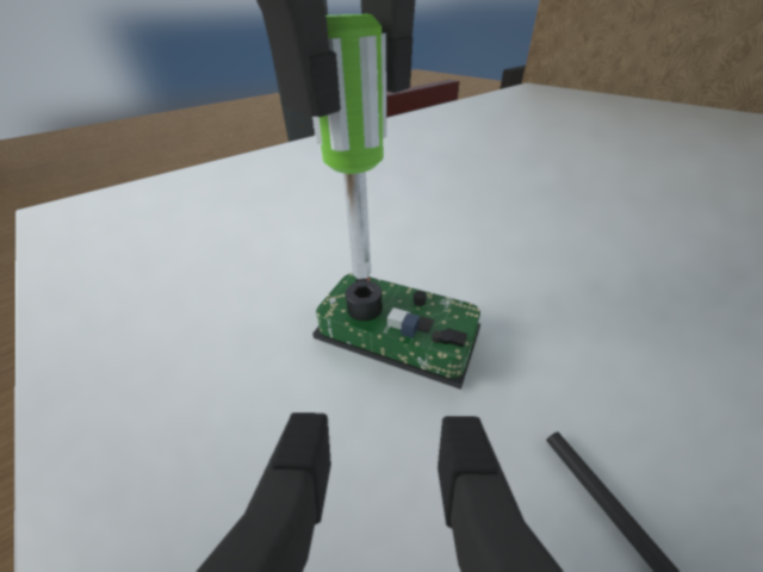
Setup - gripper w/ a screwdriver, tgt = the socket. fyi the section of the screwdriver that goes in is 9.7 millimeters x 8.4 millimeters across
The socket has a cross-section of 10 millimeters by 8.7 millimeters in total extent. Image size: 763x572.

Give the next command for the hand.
It's lined up and straight, so push it straight in.
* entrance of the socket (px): (363, 291)
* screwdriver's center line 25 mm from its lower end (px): (358, 231)
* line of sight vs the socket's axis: 50 deg
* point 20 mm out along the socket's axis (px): (361, 261)
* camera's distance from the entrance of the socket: 18.1 cm
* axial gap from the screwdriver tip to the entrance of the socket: 11.8 mm
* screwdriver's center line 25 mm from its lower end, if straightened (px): (358, 231)
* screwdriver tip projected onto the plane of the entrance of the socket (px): (363, 291)
